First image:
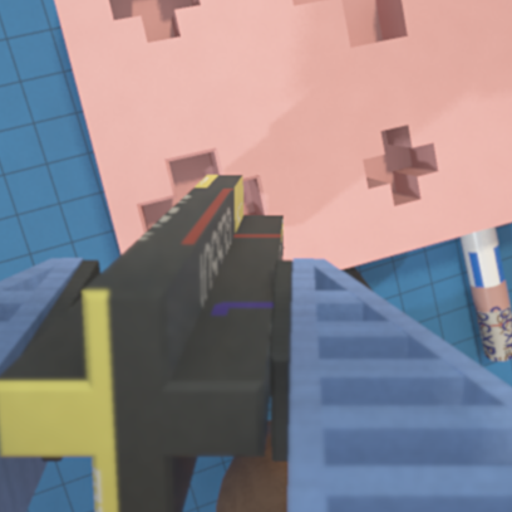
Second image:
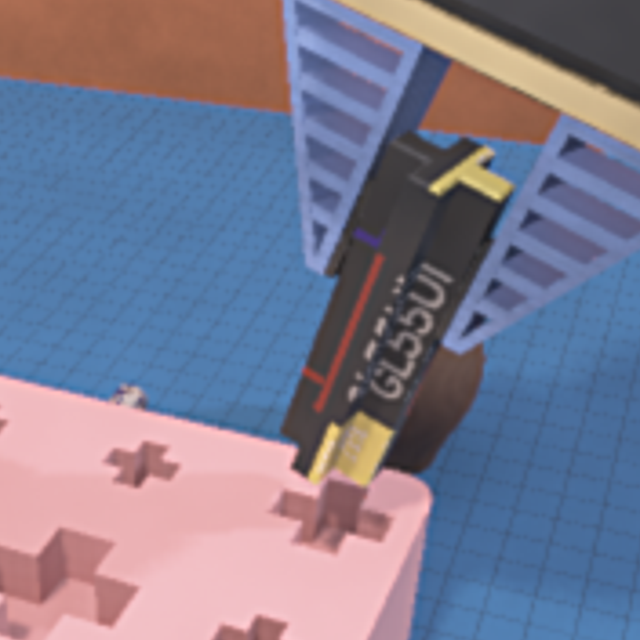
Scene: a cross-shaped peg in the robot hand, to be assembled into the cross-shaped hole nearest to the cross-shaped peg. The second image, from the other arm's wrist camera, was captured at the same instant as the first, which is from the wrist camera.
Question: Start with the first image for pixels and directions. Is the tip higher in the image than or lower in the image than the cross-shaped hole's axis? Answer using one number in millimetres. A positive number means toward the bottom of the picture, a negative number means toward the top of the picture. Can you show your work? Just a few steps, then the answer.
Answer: Tip at [226, 231], cross-shaped hole at [205, 214]
Gap along the axis ≈ 14.1 mm
Pushed straight in, it lands at [217, 219]
Its miss has a component of 5.7 px toward the bottom of the picture
Scale that way ≈ 4.61 px/mm
Offset = 5.7 / 4.61 = 1.2 mm
Final answer: 1.2
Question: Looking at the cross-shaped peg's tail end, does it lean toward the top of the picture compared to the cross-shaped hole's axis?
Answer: No
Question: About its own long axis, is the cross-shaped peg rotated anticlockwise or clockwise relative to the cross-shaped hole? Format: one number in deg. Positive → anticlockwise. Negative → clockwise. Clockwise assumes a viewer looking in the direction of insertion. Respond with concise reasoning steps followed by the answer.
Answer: Across its tip, its midline runs from [172, 231] to [281, 231]
Matched to the cross-shaped hole, that would run from [173, 242] to [279, 220]
So it's rolled about 12° clockwise
Final answer: -12
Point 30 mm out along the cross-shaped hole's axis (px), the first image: [223, 241]
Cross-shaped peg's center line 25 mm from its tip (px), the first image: [208, 266]
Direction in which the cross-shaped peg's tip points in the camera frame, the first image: [0.00, -0.16, 0.99]
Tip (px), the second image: [328, 454]
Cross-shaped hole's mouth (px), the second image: [331, 512]
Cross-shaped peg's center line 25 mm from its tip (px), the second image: [366, 365]
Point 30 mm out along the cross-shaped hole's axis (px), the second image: [342, 399]
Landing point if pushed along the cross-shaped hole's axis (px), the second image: [323, 505]
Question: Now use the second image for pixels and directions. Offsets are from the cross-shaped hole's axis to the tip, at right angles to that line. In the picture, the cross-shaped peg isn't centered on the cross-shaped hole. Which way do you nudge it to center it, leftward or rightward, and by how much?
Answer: Rightward, 1.8 mm
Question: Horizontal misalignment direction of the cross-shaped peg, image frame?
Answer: left
